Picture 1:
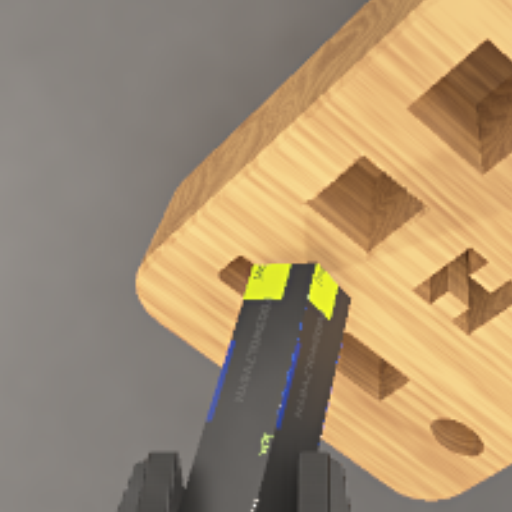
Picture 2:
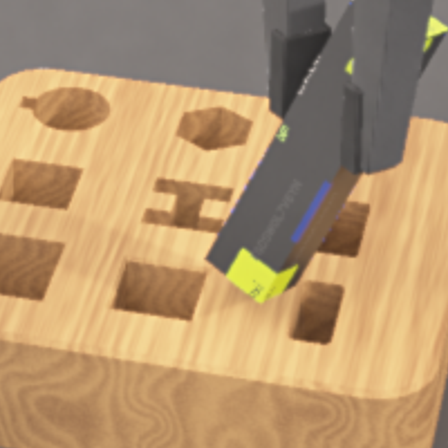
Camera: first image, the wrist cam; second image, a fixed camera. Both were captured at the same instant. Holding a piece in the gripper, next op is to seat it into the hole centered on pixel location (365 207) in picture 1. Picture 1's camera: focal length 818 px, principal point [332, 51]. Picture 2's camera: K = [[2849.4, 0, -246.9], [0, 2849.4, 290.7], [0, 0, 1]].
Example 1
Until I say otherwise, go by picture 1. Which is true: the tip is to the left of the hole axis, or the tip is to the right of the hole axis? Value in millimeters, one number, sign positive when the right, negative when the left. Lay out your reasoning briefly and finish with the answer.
Tip at [302, 281], hole at [365, 207]
Gap along the axis ≈ 6.4 mm
Pushed straight in, it lands at [307, 258]
Its miss has a component of 48.9 px to the left
Scale that way ≈ 5.43 px/mm
Offset = 48.9 / 5.43 = 9.0 mm
So: -9.0
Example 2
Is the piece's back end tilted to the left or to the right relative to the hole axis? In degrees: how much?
left, 4°
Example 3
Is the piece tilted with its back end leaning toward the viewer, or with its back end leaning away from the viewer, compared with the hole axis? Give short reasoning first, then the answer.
If it were straight, the piece would be seen about 43° from end-on
It's seen about 67° from end-on
Its back end leans 67 - 43 = 24° away from the viewer, so its tip points toward the viewer
So: away
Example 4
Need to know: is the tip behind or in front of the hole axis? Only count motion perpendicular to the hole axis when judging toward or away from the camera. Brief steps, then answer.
Picture 1: tip at [302, 281], hole at [365, 207]
Picture 2: tip at [250, 272], hole at [159, 288]
Let g be the gap along the axis, d the offset away from picture 1's camera, and s the offset to the right in picture 1
s ≈ -9.0 mm
In picture 1 it looks 14.5 mm out along the axis: 0.6 g + 0.8 d + 0.04 s = 14.5
In picture 2 it looks 16.3 mm across the axis (right is positive): 0.91 d - 0.41 s = 16.3
Solving: g = 6.3 mm, d = 13.9 mm
So: behind
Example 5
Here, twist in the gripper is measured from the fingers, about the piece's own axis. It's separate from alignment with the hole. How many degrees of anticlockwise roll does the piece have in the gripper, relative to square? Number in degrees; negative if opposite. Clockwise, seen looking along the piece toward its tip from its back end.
28
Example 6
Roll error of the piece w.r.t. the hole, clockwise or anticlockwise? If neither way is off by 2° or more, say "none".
clockwise
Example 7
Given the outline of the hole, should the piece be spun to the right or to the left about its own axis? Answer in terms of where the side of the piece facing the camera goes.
left
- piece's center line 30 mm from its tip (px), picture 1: [257, 457]
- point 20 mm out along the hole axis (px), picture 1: [356, 285]
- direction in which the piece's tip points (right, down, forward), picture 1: [0.22, -0.74, 0.63]
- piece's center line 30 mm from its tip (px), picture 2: [325, 142]
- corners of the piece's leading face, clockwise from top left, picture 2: [203, 259], [240, 242], [296, 286], [260, 303]
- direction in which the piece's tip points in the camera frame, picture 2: [-0.35, 0.77, 0.54]
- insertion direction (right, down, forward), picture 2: [0.05, 0.79, 0.61]
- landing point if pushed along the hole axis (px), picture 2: [248, 300]
